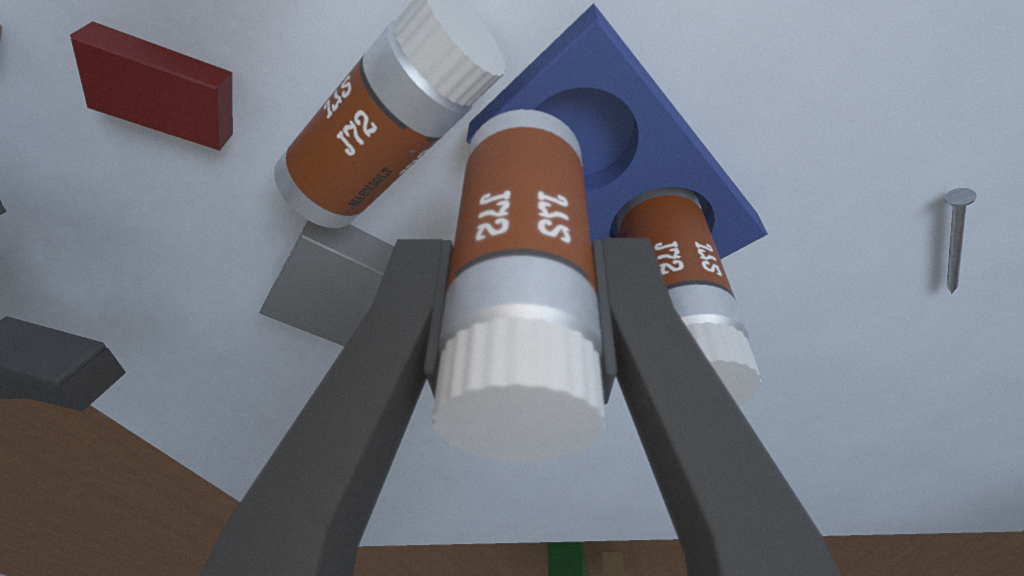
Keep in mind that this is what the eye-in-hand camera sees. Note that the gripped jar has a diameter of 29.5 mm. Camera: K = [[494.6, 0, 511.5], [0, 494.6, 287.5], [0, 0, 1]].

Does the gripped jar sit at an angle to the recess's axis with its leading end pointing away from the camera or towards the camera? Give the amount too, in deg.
towards, 2.1°

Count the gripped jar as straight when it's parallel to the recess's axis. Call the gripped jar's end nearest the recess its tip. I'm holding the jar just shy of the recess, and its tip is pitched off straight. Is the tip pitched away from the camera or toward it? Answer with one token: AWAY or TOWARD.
TOWARD

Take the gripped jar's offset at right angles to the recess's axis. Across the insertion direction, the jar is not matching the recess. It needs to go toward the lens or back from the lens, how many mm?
Back from the lens, 11.5 mm.

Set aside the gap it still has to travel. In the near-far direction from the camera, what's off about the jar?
It's too near the camera.

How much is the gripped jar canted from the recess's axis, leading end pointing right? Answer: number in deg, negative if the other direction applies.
0.2

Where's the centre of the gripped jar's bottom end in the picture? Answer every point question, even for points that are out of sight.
(524,157)

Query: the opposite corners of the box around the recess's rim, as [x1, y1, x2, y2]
[520, 87, 638, 193]

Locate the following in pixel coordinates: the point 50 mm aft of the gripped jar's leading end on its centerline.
(521,305)

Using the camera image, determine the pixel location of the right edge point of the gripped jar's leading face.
(573,154)

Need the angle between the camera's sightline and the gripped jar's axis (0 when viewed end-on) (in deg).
34.2°

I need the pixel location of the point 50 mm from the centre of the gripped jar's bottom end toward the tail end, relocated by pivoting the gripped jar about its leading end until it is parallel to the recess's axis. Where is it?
(521,299)

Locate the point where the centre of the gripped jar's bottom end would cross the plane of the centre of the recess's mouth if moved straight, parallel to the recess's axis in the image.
(525,114)

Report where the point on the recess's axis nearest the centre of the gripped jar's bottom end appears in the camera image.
(584,189)

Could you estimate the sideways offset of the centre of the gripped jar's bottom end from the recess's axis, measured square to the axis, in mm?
19.3 mm
